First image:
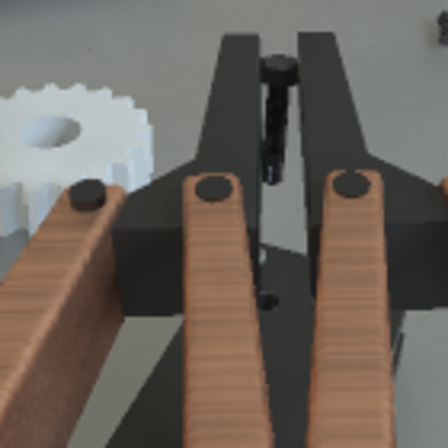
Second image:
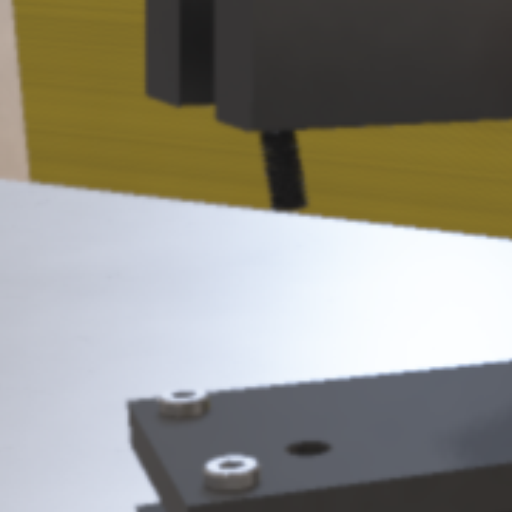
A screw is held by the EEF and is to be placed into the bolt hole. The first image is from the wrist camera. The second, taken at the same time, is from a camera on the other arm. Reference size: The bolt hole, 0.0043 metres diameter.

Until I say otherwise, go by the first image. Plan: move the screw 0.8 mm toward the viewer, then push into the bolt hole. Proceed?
Not yet. Swing the screw's upper end 6.7 degrees toward the viewer, pivoting on its tip. Then make that move, and slide it straight in.
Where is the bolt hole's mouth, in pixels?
(267, 300)
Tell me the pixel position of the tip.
(271, 179)
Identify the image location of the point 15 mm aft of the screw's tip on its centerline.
(277, 99)
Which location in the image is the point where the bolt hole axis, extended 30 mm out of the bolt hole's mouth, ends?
(273, 163)
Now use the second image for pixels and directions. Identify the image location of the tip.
(290, 207)
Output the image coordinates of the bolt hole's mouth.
(308, 448)
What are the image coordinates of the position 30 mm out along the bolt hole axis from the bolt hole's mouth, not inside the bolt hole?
(294, 168)
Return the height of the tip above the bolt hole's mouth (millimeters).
26.1 mm
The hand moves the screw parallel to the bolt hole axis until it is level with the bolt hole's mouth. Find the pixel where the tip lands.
(302, 450)
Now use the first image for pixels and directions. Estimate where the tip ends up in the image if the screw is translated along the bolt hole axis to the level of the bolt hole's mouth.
(266, 297)
